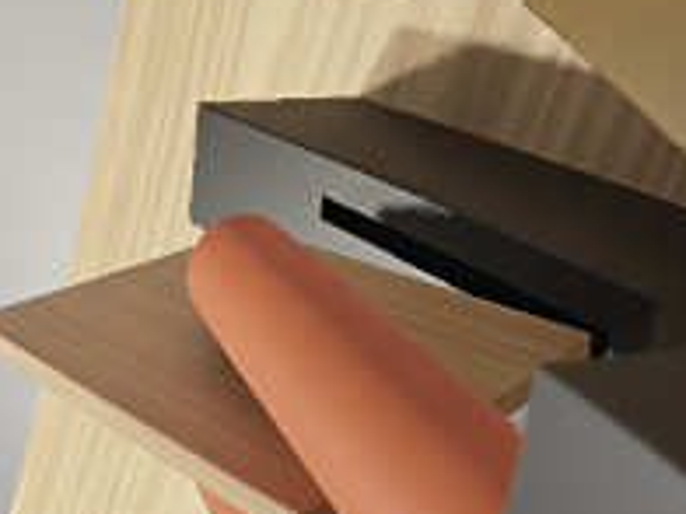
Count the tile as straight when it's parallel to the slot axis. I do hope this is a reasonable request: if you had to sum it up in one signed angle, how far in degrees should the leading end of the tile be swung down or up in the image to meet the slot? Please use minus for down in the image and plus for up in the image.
-11°
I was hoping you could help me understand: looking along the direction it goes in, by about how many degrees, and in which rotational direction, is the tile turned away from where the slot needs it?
3° counterclockwise
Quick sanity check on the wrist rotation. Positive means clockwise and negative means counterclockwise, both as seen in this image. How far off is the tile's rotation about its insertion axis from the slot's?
-3°
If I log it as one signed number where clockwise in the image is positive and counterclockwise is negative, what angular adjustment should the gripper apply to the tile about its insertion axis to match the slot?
3°
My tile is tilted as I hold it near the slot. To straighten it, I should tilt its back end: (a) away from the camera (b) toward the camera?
a
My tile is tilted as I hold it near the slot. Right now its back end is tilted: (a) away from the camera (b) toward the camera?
b
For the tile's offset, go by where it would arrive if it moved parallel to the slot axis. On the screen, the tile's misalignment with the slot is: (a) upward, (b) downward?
(b) downward
